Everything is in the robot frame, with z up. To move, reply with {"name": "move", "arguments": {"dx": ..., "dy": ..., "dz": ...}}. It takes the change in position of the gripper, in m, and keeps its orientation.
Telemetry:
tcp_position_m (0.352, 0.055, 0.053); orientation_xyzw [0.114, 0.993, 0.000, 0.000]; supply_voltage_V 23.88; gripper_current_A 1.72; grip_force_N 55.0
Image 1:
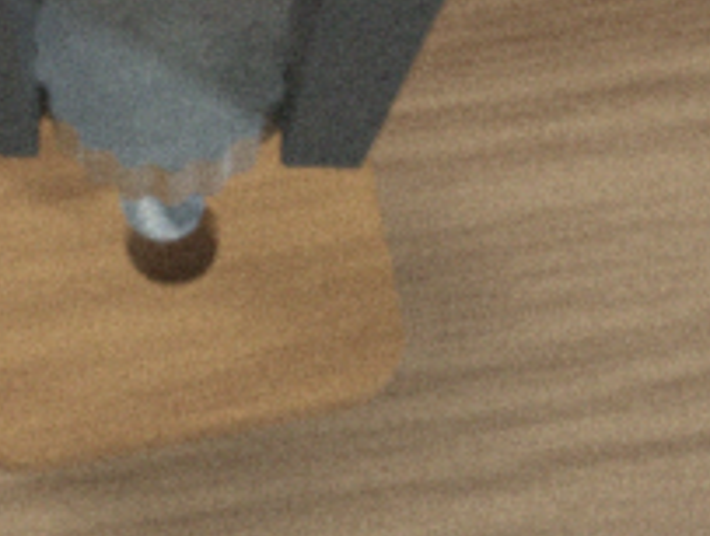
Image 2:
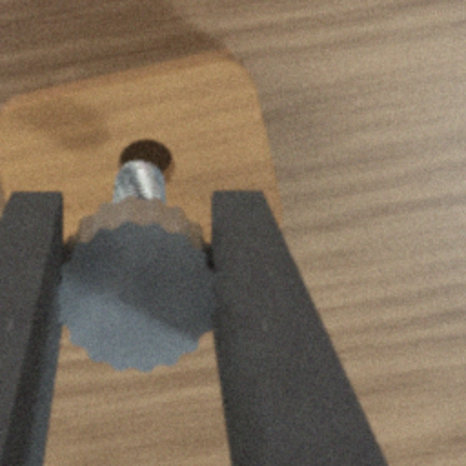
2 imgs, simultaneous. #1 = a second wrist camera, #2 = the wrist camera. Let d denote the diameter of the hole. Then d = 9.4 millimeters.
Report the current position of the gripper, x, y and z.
(0.352, 0.055, 0.053)
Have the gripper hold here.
{"name": "move", "arguments": {"dx": 0.000, "dy": 0.000, "dz": 0.000}}
